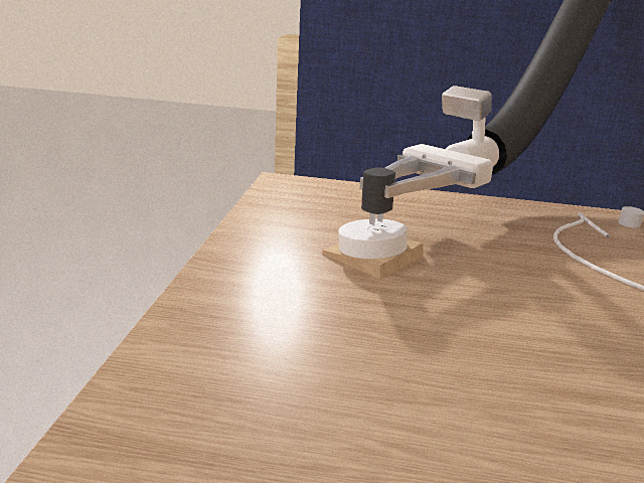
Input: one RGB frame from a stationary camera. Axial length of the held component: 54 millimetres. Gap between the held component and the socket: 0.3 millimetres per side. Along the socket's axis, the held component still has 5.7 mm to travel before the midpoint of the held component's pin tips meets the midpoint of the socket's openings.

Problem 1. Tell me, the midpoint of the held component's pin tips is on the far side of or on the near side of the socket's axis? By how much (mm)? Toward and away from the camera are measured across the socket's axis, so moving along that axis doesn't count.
Can't tell exactly from this view: probably between 9 mm to the near side and 5 mm to the far side. A closer look or another angle would help.

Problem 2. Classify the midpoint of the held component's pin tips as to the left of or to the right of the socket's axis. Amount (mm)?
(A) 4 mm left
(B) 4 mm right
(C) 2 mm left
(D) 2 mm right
A

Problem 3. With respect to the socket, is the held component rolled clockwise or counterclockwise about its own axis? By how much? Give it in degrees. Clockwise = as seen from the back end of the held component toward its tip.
Unclear from this view: somewhere between 16° clockwise and 18° counterclockwise. I'd look again from closer, or from another side.

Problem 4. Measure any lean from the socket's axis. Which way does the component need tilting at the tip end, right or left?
Right

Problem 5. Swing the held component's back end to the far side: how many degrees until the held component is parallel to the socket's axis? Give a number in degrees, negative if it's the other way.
4
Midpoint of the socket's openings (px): (380, 227)
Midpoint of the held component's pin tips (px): (375, 223)
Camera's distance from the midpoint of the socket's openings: 60.8 cm
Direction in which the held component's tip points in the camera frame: [-0.03, 0.92, 0.40]
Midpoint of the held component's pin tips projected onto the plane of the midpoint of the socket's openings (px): (376, 228)
